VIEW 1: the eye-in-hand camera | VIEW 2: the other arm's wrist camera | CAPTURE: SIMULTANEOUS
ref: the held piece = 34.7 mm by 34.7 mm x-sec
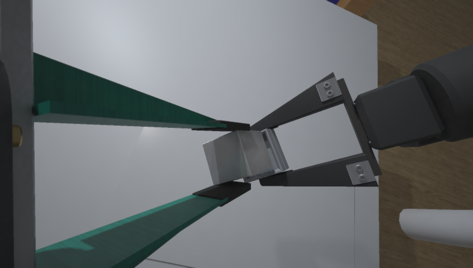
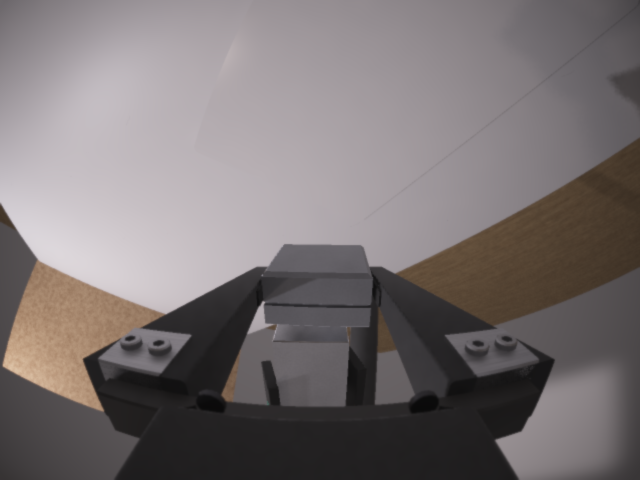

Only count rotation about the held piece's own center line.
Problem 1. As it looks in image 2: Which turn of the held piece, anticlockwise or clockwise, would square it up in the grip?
Anticlockwise
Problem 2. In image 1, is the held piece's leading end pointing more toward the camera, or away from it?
Away
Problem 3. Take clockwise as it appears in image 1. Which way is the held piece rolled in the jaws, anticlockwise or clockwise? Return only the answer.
Anticlockwise
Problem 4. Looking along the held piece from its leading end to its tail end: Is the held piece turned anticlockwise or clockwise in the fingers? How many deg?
Clockwise, 18.4°
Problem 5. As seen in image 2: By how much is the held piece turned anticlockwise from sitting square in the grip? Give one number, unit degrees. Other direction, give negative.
-18.4
